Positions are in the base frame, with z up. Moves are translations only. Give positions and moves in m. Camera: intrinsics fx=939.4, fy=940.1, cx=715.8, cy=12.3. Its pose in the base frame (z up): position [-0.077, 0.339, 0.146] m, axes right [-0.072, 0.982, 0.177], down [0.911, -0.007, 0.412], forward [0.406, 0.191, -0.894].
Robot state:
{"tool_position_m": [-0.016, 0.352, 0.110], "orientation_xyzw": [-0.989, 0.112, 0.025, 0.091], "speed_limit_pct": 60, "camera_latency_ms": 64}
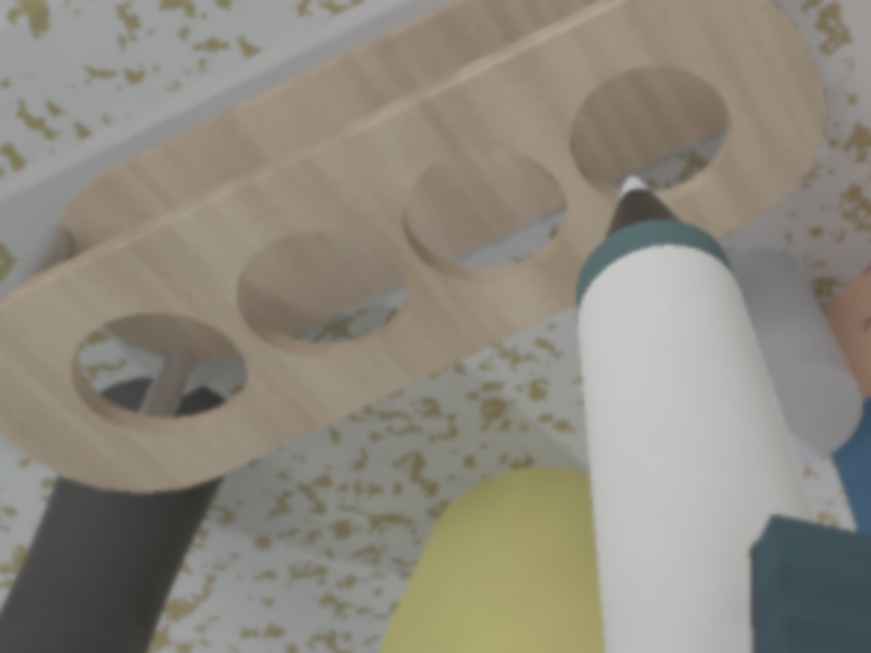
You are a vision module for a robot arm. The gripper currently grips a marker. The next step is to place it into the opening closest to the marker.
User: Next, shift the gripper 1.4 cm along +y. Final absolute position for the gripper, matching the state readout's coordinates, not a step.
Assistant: [-0.016, 0.366, 0.110]
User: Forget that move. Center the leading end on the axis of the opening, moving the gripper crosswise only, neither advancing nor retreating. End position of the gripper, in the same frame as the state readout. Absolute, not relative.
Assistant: [-0.015, 0.356, 0.110]
